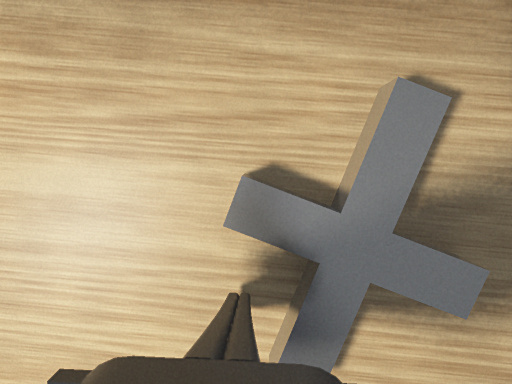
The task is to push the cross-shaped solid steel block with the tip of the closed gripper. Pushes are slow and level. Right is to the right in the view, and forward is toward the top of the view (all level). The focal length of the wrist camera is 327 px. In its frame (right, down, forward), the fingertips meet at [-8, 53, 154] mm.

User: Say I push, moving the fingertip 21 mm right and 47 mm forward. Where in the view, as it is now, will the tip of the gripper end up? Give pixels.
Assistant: [284, 206]

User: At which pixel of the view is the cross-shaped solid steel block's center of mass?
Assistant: [349, 242]

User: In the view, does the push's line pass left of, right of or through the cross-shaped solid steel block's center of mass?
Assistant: Left of it

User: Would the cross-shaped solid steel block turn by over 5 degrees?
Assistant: Yes.
